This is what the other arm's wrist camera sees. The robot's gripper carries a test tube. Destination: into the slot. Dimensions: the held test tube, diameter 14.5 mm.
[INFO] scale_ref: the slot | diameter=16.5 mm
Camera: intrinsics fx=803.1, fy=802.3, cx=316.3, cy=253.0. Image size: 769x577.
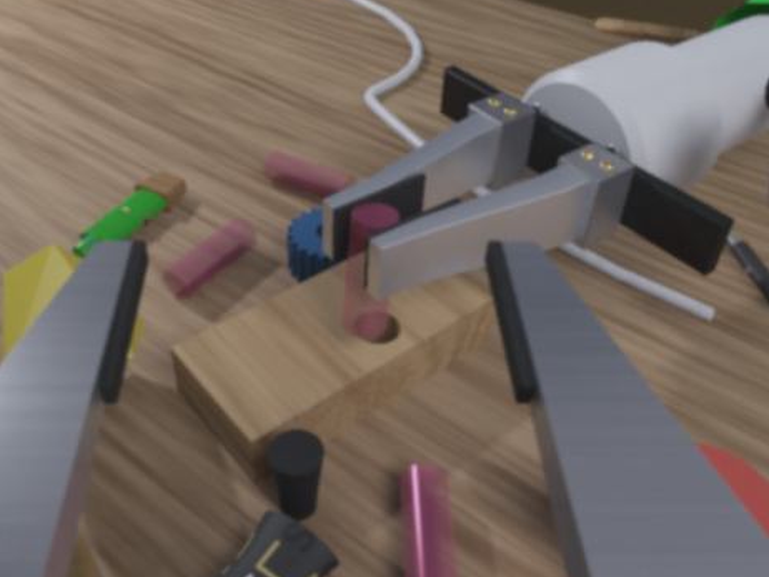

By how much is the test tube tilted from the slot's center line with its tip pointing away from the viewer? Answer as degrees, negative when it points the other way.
-5
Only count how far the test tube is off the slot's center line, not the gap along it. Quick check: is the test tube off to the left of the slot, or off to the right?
It's off to the left.
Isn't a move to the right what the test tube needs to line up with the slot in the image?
Yes
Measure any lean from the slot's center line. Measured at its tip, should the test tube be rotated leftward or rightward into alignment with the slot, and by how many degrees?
Rightward, 3°
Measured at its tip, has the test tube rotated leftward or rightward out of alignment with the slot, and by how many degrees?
Leftward, 3°
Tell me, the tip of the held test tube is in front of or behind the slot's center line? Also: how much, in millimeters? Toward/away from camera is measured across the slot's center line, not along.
in front, 10.9 mm
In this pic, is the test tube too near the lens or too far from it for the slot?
Too near
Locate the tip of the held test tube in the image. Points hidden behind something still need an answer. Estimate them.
(363, 326)
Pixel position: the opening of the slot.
(377, 326)
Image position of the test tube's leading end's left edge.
(344, 324)
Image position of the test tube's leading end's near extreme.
(363, 338)
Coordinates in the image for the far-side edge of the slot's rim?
(378, 310)
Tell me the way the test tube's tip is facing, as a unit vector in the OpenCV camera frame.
[-0.05, 0.83, 0.56]
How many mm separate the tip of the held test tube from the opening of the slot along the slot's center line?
10.3 mm
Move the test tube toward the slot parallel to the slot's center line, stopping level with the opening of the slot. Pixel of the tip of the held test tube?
(362, 348)
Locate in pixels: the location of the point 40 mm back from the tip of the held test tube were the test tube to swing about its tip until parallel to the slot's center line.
(367, 231)
